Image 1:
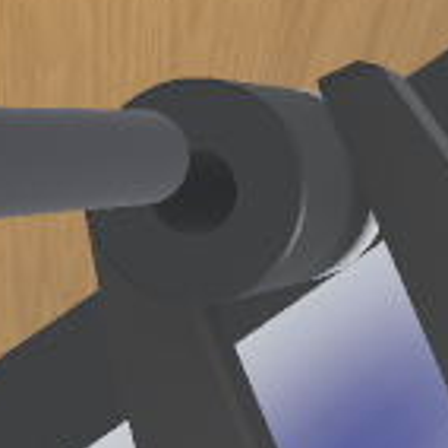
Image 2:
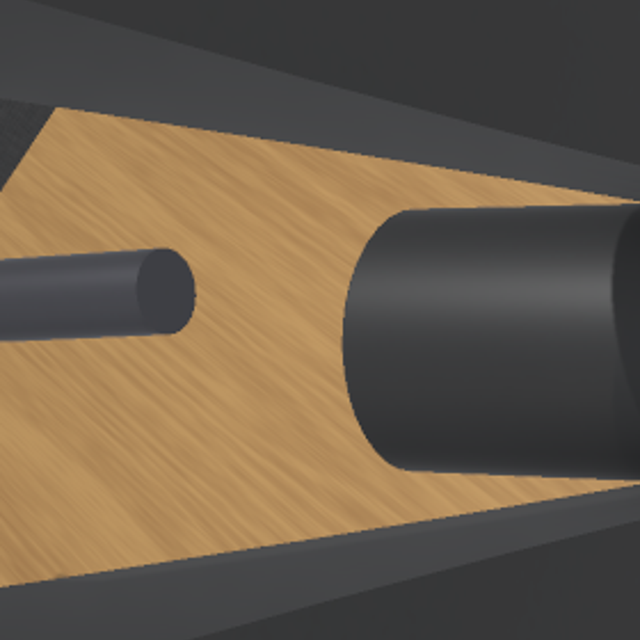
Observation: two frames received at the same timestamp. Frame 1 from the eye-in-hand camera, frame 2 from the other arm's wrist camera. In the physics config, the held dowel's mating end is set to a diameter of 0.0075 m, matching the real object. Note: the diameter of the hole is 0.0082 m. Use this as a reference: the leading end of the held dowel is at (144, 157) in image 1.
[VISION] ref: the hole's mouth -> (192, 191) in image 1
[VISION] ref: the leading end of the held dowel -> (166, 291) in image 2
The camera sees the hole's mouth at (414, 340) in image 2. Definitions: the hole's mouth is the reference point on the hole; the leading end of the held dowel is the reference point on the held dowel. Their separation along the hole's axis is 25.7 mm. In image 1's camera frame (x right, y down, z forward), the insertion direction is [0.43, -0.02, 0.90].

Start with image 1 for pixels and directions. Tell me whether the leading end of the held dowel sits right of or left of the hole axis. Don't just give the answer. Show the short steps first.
Tip at (144, 157), hole at (192, 191)
Gap along the axis ≈ 25.7 mm
Pushed straight in, it lands at (224, 156)
Its miss has a component of 31.9 px right
Scale that way ≈ 10.69 px/mm
Offset = 31.9 / 10.69 = 3.0 mm
So: right
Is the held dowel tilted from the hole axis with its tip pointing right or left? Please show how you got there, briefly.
Tip at (144, 157)
20 mm back along its center line: (53, 160)
If it were straight, that would be at (64, 157)
The difference has a component of 11.3 px left
At about 13.19 px/mm, that's 11.3 / 13.19 = 0.9 mm
Its rear end leans asin(0.9 / 20) = 3° that way, so its tip points right
So: right
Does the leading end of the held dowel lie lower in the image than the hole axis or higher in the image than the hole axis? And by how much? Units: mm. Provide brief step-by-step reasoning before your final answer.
Tip at (144, 157), hole at (192, 191)
Gap along the axis ≈ 25.7 mm
Pushed straight in, it lands at (224, 156)
Its miss has a component of 35.2 px up in the image
Scale that way ≈ 10.94 px/mm
Offset = 35.2 / 10.94 = 3.2 mm
So: higher, 3.2 mm
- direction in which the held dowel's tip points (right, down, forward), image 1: [0.47, -0.03, 0.88]
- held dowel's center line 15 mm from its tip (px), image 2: (31, 299)
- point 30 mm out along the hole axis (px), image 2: (112, 337)
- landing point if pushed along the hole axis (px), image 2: (425, 290)
